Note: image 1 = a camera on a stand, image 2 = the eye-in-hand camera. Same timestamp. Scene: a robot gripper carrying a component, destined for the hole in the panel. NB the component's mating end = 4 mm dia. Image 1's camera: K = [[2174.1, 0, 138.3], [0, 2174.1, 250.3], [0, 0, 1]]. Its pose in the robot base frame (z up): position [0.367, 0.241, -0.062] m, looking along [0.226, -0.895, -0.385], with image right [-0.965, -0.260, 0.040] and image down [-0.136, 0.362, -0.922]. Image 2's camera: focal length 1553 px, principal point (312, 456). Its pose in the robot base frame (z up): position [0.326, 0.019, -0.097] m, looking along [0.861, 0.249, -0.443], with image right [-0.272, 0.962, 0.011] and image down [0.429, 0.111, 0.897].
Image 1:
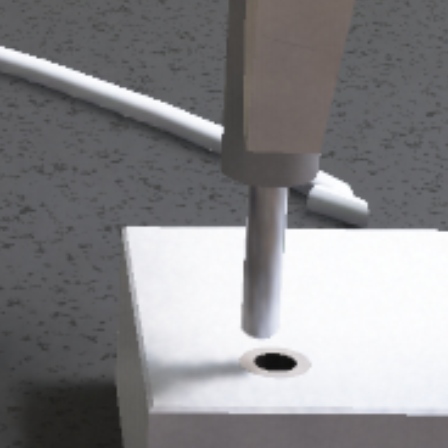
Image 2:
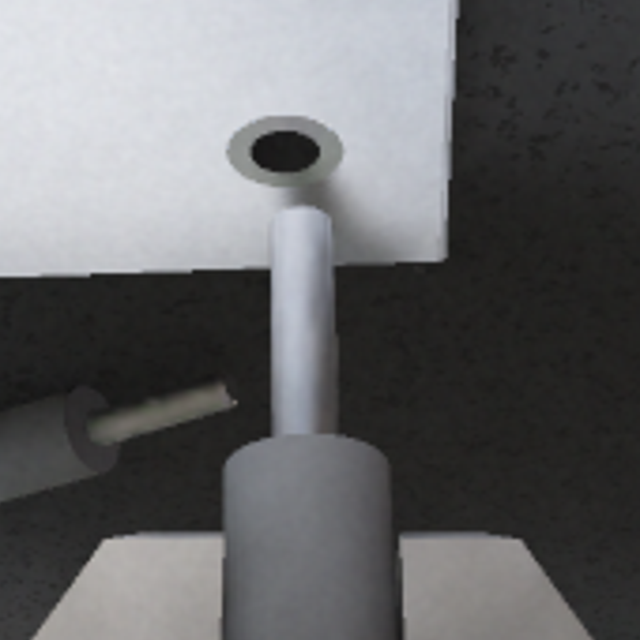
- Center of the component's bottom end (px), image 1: (259, 333)
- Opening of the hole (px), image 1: (275, 362)
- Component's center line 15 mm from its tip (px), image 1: (267, 197)
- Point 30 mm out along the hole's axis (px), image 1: (294, 87)
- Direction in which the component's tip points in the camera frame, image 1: [-0.03, 0.92, 0.40]
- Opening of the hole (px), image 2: (285, 151)
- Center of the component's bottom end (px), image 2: (300, 217)
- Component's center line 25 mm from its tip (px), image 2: (309, 580)
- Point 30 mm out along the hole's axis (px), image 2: (286, 588)
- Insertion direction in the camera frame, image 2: [-0.01, -0.90, 0.44]
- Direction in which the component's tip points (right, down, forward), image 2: [-0.02, -0.90, 0.44]
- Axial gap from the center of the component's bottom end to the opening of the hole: 4 mm
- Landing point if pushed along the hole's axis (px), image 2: (300, 170)
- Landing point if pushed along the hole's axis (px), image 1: (257, 366)
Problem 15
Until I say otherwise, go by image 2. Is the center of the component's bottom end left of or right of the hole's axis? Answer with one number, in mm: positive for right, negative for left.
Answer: 1
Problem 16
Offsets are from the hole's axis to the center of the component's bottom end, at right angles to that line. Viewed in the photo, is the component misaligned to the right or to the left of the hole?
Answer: Right
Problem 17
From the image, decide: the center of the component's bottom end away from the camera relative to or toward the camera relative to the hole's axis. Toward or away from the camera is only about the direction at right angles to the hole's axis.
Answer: Away
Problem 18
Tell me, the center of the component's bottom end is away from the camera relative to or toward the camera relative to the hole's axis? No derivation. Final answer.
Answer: Away
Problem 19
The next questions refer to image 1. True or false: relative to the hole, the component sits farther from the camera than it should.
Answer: False
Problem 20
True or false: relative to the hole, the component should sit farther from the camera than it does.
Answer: True
